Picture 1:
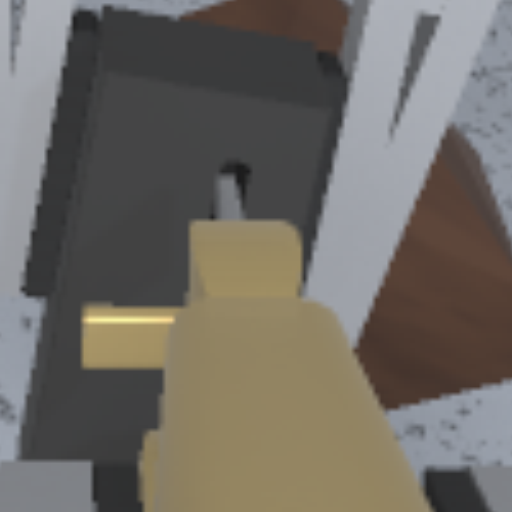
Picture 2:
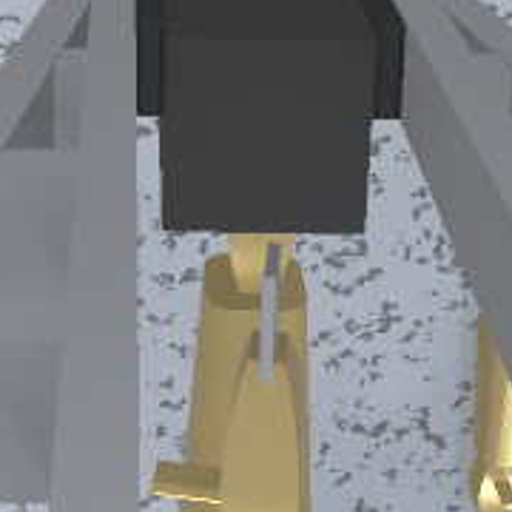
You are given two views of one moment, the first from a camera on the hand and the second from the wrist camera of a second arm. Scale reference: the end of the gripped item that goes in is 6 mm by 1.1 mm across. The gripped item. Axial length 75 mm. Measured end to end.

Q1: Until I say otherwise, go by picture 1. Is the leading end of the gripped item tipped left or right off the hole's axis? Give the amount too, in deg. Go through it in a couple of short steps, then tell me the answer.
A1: Leading end at (225, 218)
30 mm back along its center line: (255, 394)
If it were straight, that would be at (251, 411)
The difference has a component of 5.8 px right
At about 18.55 px/mm, that's 5.8 / 18.55 = 0.3 mm
Its tail end leans asin(0.3 / 30) = 1° that way, so its leading end points left
Answer: 1 degree left

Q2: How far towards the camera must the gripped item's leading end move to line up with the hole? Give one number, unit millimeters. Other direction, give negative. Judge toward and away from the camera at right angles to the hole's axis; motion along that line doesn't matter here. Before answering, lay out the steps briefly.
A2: Picture 1: leading end at (225, 218), hole at (226, 209)
Picture 2: leading end at (272, 259), hole at (282, 183)
Let g be the gap along the axis, d the offset away from picture 1's camera, and s the offset to the right in picture 1
s ≈ -0.2 mm
In picture 1 it looks 0.6 mm out along the axis: 0.35 g + 0.94 d = 0.6
In picture 2 it looks 6.0 mm out along the axis: 0.88 g - 0.46 d + 0.1 s = 6.0
Solving: g = 6.0 mm, d = -1.6 mm
Answer: -1.6

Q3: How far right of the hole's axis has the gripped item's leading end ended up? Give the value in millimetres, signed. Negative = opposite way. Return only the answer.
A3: -0.2

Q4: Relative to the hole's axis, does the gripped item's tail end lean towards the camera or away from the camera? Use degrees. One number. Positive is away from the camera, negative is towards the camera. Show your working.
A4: If it were straight, the gripped item would be seen about 21° from end-on
It's seen about 19° from end-on
Its tail end leans 21 - 19 = 2° towards the camera, so its leading end points away from the camera
Answer: -2

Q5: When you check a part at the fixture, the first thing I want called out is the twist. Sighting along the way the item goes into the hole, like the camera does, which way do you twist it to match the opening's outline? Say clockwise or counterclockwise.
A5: clockwise

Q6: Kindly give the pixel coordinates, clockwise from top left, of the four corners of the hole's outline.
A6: (223, 159), (251, 164), (230, 258), (202, 253)

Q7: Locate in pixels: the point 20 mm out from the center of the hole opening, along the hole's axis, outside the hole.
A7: (243, 324)

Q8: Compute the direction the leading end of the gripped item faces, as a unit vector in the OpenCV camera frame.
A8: [0.01, -0.36, 0.93]

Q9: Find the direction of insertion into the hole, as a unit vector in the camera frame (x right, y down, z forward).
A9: [0.01, -0.40, 0.92]

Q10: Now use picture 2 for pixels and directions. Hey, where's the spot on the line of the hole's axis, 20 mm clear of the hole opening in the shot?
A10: (272, 396)

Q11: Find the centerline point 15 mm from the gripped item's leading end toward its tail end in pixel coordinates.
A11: (265, 422)

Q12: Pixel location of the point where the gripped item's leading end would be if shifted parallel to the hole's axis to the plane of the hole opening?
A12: (275, 192)

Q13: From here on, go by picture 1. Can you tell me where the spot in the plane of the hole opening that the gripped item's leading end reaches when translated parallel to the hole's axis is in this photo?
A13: (220, 187)
